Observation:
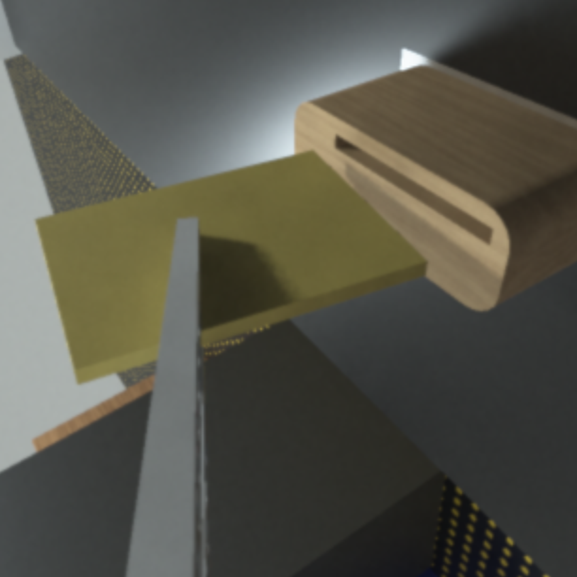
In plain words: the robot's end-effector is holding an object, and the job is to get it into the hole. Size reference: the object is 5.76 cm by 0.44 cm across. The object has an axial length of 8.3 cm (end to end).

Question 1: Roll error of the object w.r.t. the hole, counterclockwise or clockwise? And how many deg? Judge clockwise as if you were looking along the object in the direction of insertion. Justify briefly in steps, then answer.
Across its leading end, its midline runs from (362, 211) to (363, 198)
Matched to the hole, that would run from (362, 211) to (363, 198)
So it's rolled about 0°
So: 0°

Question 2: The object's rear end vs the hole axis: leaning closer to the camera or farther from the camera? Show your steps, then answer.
If it were straight, the object would be seen about 55° from end-on
It's seen about 63° from end-on
Its rear end leans 63 - 55 = 8° farther from the camera, so its leading end points closer to the camera
So: Farther

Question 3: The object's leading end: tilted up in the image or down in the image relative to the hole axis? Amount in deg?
Down, 7°

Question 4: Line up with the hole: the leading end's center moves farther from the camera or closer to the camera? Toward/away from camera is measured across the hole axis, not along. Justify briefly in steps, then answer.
Leading end at (363, 205), hole at (404, 183)
Gap along the axis ≈ 11.8 mm
Pushed straight in, it lands at (396, 190)
Its miss has a component of 9.9 px farther from the camera
Scale that way ≈ 2.34 px/mm
Offset = 9.9 / 2.34 = 4.2 mm
So: Closer
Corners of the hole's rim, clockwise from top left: (335, 133), (493, 228), (489, 245), (334, 148)
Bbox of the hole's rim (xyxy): [334, 133, 493, 245]
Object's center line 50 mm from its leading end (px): (186, 254)
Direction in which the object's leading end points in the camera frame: [0.94, -0.25, 0.25]
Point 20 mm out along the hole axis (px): (345, 208)
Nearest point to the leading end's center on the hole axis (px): (370, 197)
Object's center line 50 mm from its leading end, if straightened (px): (200, 273)
